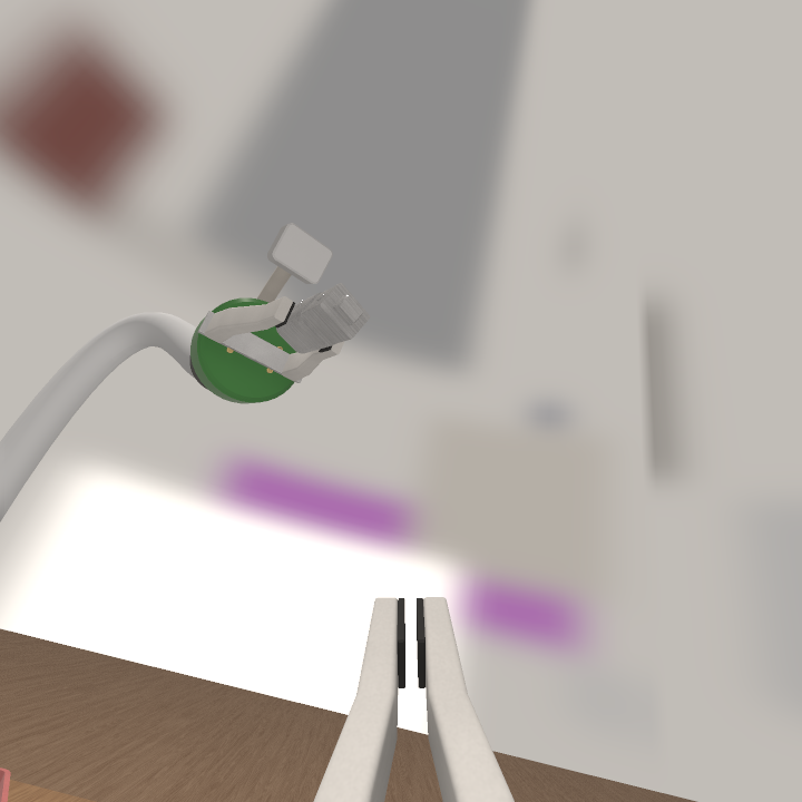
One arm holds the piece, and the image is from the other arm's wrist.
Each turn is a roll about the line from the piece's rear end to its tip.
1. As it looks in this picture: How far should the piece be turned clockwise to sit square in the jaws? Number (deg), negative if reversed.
-17
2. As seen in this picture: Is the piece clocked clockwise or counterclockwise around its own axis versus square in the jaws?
clockwise
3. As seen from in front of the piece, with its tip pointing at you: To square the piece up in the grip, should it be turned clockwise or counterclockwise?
counterclockwise
